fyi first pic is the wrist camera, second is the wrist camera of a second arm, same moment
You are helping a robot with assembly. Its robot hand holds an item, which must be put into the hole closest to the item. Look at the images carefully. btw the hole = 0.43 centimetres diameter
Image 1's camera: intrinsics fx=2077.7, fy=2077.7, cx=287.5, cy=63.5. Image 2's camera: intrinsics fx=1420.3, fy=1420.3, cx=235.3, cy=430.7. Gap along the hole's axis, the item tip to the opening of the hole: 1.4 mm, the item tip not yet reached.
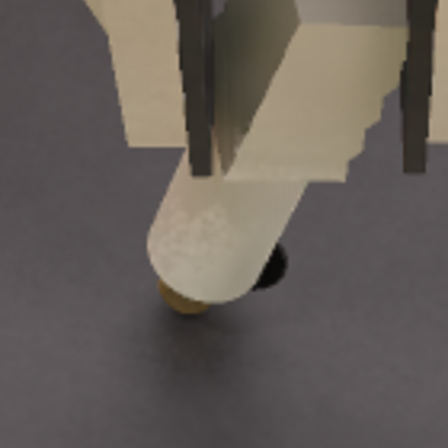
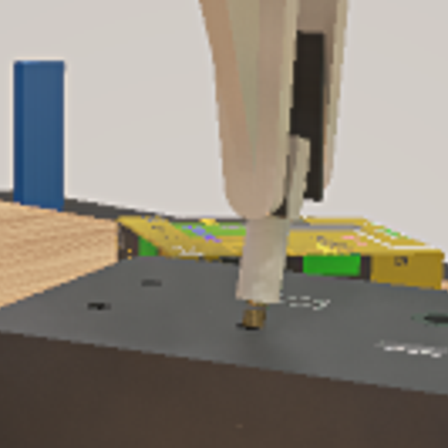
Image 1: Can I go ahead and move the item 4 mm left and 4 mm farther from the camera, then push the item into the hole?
Not yet. That move goes the wrong way. Tilt the item's back end 11° left, pivoting on its lower end. Move the item 4 mm right and 4 mm farther from the camera. Then guide it straight in.
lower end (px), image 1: [186, 289]
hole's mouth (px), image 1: [252, 260]
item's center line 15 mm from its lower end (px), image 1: [250, 157]
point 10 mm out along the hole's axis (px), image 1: [266, 173]
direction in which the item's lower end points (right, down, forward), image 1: [-0.29, 0.61, 0.74]
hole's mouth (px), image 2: [249, 326]
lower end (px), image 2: [253, 326]
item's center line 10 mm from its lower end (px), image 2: [261, 269]
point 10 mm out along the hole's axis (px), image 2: [252, 271]
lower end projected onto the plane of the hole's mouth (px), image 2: [252, 334]
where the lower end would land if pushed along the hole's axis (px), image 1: [185, 301]
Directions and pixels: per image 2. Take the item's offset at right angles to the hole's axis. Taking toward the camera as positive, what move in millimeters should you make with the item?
-6 mm
